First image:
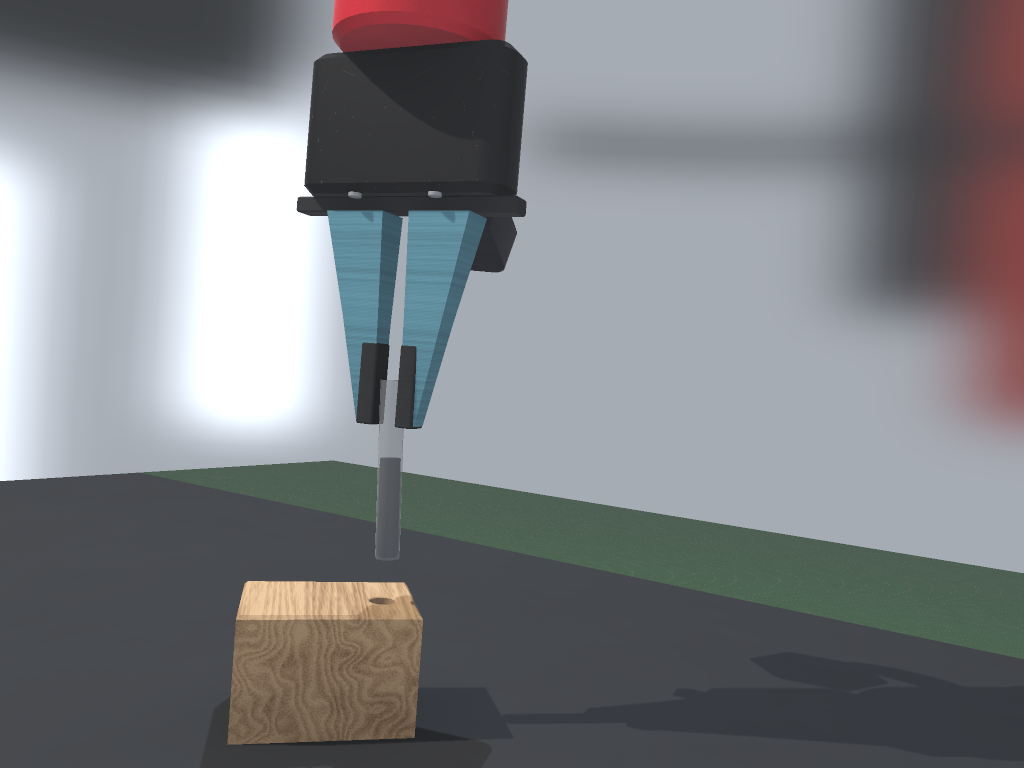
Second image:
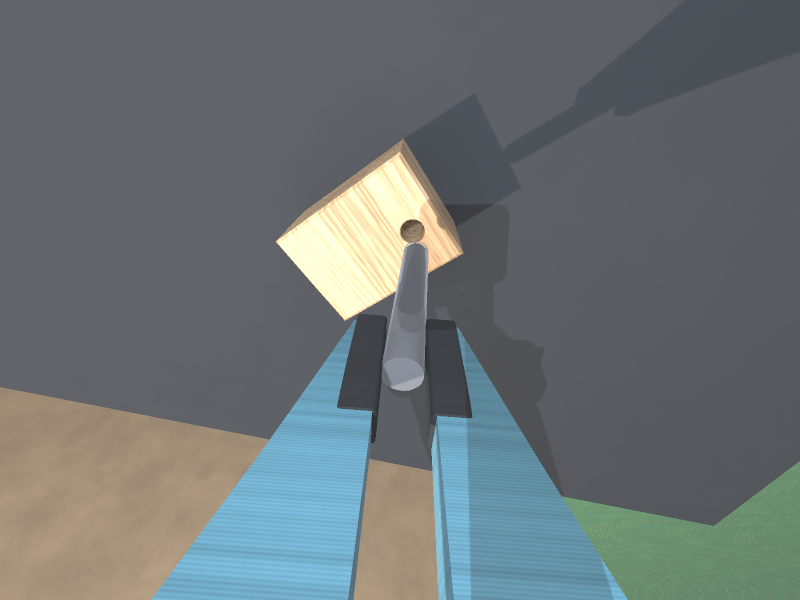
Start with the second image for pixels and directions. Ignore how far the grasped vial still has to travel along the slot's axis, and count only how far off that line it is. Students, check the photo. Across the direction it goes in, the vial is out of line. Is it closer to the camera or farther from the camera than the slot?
Farther

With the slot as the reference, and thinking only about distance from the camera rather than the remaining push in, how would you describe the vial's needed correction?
Closer to the camera

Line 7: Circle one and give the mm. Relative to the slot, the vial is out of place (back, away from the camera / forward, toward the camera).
Back, away from the camera, 1.7 mm

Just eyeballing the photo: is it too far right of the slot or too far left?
It's too far right.

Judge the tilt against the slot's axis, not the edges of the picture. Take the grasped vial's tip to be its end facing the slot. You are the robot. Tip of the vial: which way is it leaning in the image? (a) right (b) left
a

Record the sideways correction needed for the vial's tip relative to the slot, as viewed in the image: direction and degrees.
Left, 3°

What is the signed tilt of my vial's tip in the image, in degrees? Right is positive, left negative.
3°
